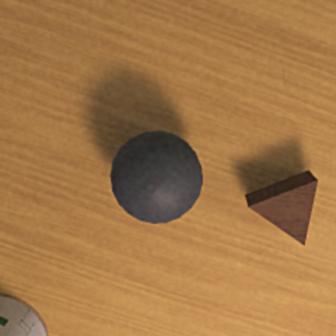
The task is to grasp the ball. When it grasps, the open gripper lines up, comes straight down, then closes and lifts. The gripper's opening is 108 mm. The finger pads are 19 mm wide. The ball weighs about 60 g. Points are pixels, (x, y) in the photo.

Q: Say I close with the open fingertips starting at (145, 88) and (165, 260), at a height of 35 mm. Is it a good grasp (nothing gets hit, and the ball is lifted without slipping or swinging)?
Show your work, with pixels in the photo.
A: Way in: clear.
The fingers overlap it by 23 mm from their tips.
Width at the pads: 55 mm
Once gripped, the pads press on it about 10° from head-on.
Weight: about 60 g
Center of mass: (156, 177), 0 mm horizontally from the middle of where it's gripped
The pads can hold that.
Answer: Yes
